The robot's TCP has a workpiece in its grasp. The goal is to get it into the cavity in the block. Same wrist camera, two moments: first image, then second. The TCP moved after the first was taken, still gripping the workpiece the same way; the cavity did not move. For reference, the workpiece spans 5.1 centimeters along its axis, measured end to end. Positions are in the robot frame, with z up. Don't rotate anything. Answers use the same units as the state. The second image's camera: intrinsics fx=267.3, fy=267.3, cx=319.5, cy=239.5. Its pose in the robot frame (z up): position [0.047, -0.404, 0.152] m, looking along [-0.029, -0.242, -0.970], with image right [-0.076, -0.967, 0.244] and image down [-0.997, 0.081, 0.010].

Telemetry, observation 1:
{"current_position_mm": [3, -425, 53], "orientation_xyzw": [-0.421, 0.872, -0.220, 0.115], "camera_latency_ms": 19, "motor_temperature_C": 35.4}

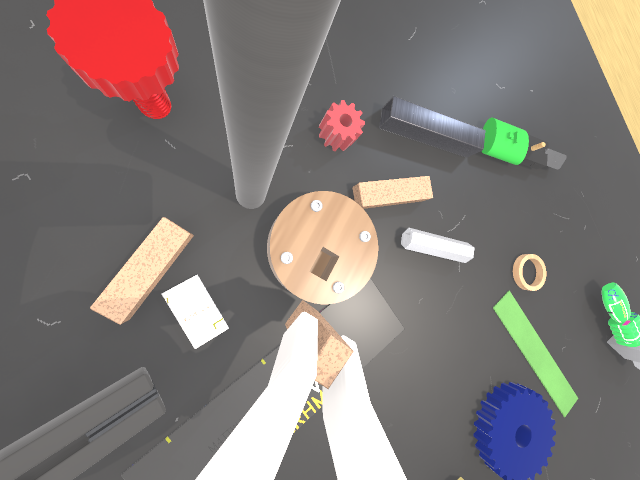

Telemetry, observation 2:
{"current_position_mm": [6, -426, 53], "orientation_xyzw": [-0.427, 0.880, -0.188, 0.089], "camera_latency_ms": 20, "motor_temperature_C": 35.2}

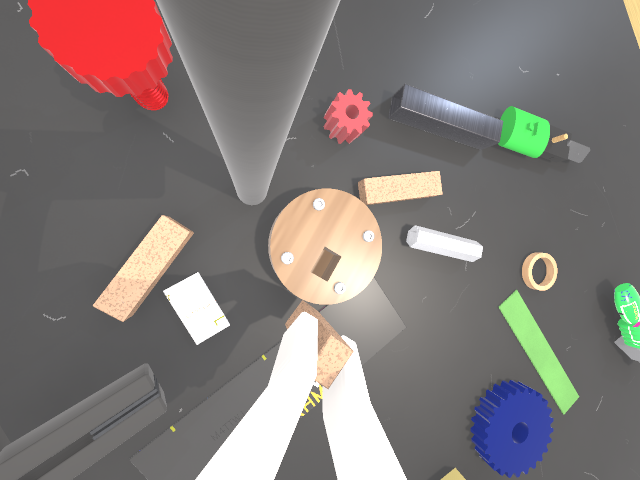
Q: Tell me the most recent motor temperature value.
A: 35.2 C
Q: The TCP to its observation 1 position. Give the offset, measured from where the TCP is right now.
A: [-3, 1, 0]
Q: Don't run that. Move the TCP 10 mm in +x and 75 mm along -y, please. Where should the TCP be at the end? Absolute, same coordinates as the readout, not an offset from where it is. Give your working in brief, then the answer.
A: Now at [6, -426, 53]
Move by [10, -75, 0]
x: 6 + 10 = 16
y: -426 - 75 = -501
z: 53 + 0 = 53
Answer: [16, -501, 53]
